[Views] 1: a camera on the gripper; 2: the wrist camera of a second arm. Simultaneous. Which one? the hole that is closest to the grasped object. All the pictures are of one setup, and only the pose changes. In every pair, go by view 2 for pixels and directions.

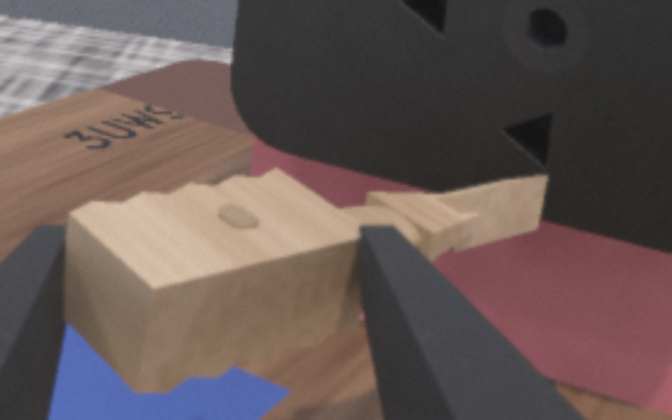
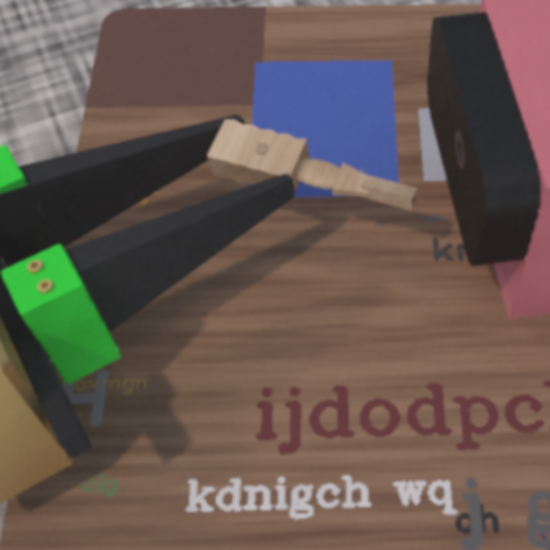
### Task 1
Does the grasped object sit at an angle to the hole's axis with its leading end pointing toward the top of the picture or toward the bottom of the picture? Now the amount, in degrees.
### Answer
22 degrees down

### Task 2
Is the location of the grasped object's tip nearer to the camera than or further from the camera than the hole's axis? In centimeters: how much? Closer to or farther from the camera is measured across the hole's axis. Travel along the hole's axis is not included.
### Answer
0.14 cm further

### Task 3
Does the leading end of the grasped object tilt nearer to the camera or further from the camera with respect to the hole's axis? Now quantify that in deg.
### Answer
18 degrees nearer

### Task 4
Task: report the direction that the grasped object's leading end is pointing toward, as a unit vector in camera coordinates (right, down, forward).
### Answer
[0.95, 0.27, -0.16]

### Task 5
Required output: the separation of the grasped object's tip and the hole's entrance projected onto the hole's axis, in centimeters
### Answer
1.33

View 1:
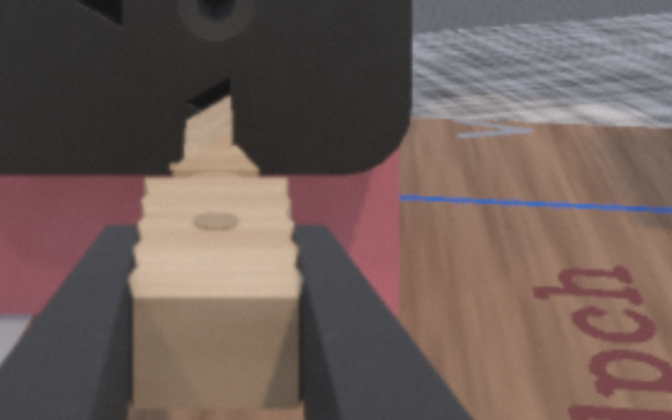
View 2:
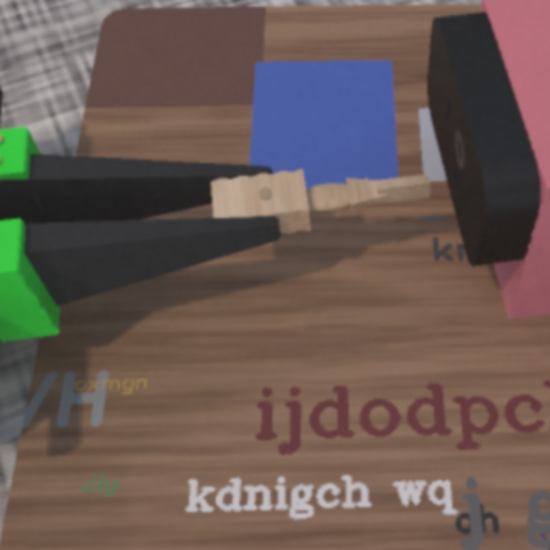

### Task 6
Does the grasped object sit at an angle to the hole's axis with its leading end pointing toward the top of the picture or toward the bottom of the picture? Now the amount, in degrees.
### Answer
0 degrees

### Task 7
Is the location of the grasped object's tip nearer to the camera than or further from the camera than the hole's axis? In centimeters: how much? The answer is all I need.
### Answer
0.00 cm

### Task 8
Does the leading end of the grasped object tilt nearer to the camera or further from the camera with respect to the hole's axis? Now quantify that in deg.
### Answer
0 degrees

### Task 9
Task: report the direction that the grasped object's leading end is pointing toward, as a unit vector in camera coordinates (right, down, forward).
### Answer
[0.99, -0.13, 0.10]

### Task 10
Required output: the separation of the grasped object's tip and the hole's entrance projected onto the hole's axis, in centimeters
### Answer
0.83

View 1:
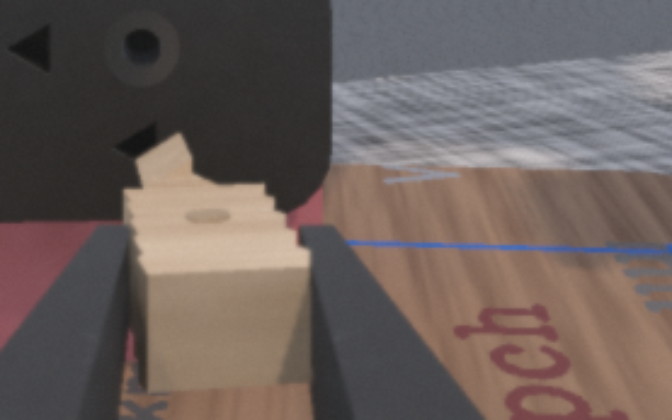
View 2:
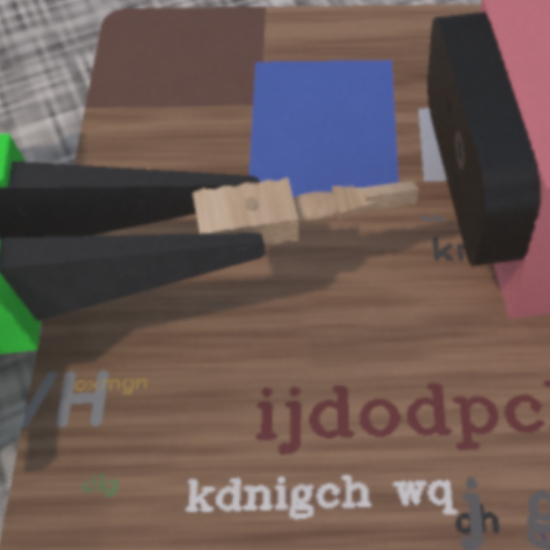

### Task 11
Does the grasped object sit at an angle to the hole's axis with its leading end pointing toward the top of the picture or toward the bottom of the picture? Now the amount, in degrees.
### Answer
1 degree up

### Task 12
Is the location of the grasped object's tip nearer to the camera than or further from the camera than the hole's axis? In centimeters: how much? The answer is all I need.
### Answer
0.38 cm nearer

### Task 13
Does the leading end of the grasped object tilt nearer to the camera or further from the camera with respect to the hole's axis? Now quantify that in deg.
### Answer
6 degrees further

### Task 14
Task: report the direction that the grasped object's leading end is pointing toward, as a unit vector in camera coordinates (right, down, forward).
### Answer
[0.97, -0.16, 0.20]

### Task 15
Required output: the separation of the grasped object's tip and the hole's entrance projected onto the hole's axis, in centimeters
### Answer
1.31

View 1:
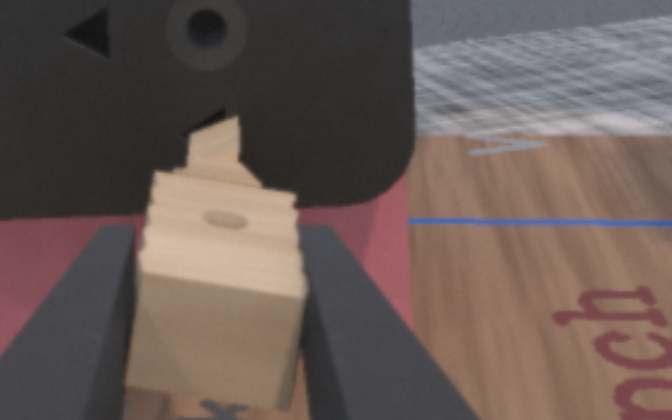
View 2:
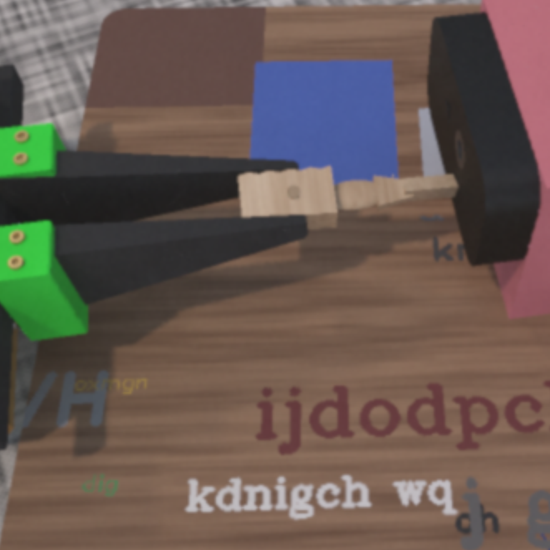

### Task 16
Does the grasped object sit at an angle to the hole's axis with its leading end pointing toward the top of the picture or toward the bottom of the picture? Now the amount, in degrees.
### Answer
2 degrees down

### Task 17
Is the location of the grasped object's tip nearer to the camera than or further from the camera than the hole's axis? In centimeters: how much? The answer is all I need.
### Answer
0.04 cm nearer

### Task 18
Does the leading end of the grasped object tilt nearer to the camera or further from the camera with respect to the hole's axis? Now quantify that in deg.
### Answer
2 degrees further

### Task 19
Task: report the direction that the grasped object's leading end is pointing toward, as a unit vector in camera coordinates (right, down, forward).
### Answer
[0.99, -0.10, 0.13]

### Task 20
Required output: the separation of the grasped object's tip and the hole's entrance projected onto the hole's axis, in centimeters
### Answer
0.03

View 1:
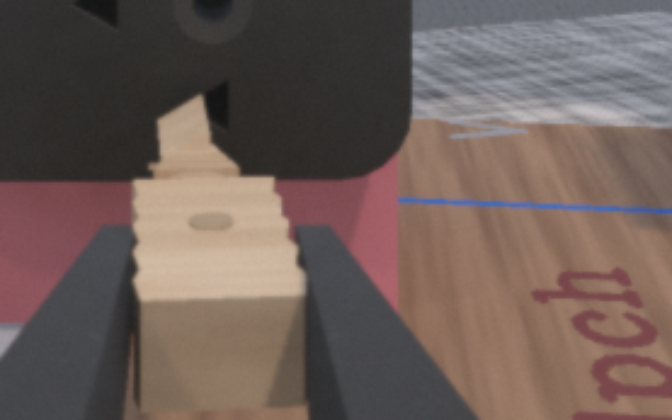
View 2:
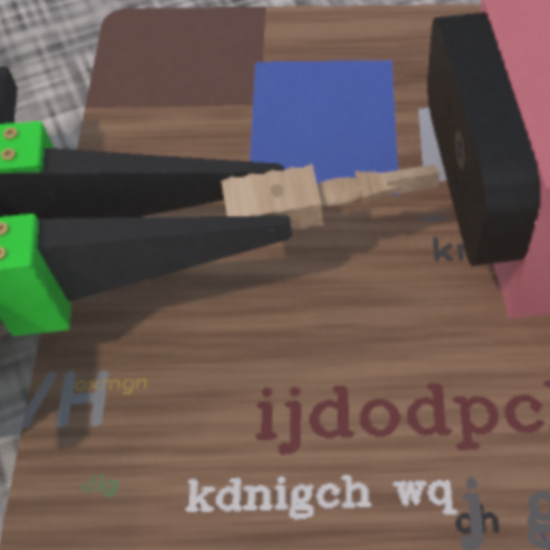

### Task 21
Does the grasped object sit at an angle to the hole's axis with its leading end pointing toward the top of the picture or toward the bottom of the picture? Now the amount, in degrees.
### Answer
3 degrees up

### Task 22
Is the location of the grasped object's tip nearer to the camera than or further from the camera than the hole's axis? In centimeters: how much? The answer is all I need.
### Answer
0.25 cm further

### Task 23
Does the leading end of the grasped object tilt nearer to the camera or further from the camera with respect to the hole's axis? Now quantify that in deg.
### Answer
2 degrees further

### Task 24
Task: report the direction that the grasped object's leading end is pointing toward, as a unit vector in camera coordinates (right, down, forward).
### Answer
[0.98, -0.18, 0.12]

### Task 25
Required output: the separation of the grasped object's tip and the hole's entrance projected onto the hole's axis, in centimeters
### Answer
0.49

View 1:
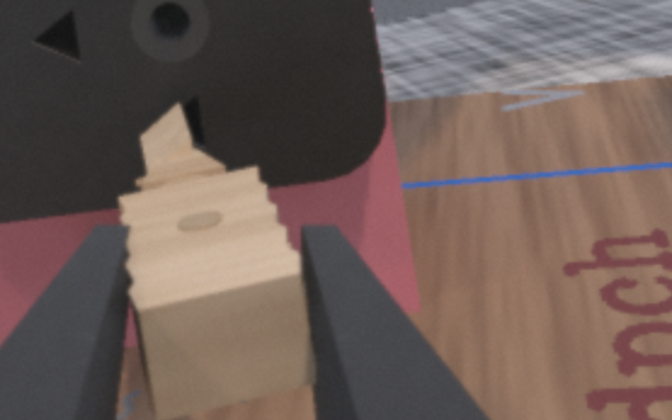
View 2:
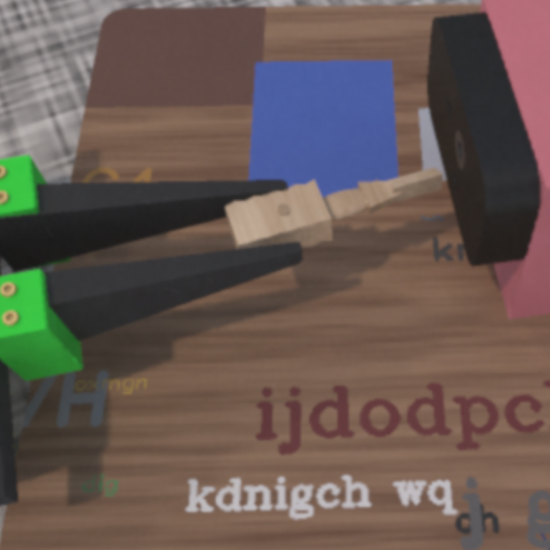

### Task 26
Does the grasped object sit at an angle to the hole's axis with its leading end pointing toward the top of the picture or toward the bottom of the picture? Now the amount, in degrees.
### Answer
9 degrees up

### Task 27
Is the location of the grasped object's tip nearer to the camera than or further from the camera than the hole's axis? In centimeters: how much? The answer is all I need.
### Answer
0.04 cm further

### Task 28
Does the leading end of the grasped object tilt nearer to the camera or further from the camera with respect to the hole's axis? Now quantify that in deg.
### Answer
7 degrees further

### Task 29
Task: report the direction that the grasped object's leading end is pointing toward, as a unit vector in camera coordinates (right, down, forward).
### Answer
[0.94, -0.29, 0.20]

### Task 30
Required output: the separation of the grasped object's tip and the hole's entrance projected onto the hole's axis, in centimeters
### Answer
0.46
